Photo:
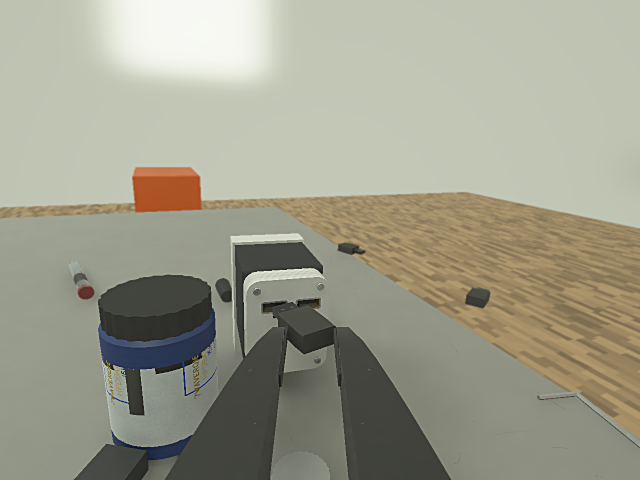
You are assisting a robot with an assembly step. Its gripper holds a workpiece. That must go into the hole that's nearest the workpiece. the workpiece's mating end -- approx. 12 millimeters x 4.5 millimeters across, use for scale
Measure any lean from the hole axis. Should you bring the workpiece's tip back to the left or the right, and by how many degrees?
The right, 15°
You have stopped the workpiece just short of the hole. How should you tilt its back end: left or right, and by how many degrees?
Left, 15°
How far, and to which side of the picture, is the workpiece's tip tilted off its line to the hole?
15° to the left
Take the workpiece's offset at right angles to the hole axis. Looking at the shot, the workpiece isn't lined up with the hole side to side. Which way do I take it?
Left
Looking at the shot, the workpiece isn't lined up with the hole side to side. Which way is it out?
Right
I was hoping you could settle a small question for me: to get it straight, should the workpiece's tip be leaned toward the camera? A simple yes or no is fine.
No
